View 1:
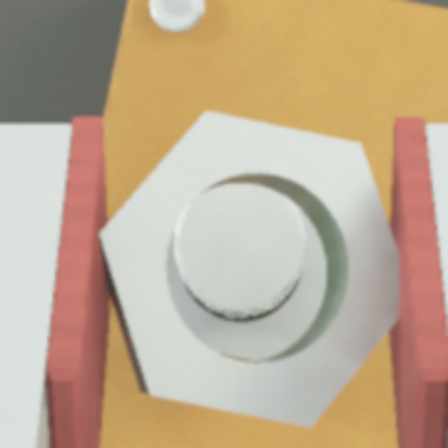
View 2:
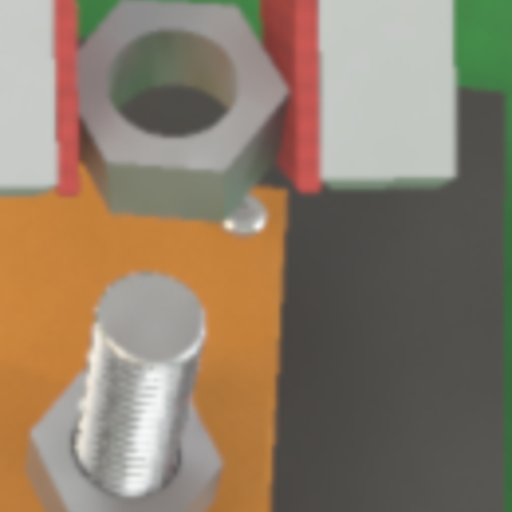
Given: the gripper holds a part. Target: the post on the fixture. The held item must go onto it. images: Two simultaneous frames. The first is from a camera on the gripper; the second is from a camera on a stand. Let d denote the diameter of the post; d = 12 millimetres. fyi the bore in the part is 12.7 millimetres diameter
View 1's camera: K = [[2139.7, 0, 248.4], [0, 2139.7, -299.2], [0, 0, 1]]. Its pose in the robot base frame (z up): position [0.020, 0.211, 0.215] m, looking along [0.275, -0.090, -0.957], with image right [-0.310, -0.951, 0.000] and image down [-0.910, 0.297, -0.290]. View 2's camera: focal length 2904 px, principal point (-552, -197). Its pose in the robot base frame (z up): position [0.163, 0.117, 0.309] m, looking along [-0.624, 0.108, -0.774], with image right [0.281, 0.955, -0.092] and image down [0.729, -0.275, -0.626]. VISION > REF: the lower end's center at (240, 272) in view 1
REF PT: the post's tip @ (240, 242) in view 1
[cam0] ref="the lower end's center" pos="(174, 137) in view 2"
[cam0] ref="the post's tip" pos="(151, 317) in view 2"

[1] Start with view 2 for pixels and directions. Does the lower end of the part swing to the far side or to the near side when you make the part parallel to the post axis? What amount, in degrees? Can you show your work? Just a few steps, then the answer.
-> Lower end at (174, 137)
10 mm back along its center line: (172, 84)
If it were straight, that would be at (184, 83)
The difference has a component of 3.0 px to the near side
At about 8.4 px/mm, that's 3.0 / 8.4 = 0.4 mm
Its tail end leans asin(0.4 / 10) = 2° that way, so its lower end points to the far side
=> 2° to the near side

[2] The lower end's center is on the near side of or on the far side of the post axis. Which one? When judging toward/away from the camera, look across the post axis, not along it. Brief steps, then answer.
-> Lower end at (174, 137), post at (151, 317)
Gap along the axis ≈ 30.8 mm
Pushed straight on, it lands at (145, 288)
Its miss has a component of 26.7 px to the far side
Scale that way ≈ 8.0 px/mm
Offset = 26.7 / 8.0 = 3.3 mm
=> far side

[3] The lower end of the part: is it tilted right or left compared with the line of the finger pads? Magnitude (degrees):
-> 7° right

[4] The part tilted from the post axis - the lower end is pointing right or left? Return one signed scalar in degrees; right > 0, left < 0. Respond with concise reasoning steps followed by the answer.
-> Lower end at (174, 137)
10 mm back along its center line: (172, 84)
If it were straight, that would be at (184, 83)
The difference has a component of 11.6 px left
At about 10.48 px/mm, that's 11.6 / 10.48 = 1.1 mm
Its tail end leans asin(1.1 / 10) = 6° that way, so its lower end points right
=> 6

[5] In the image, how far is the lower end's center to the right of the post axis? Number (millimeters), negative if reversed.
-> -1.1
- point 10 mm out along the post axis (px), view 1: (239, 236)
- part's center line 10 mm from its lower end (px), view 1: (257, 266)
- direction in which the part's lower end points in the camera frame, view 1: [-0.12, 0.29, 0.95]
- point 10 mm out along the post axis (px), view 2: (160, 271)
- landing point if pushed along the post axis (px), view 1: (242, 284)
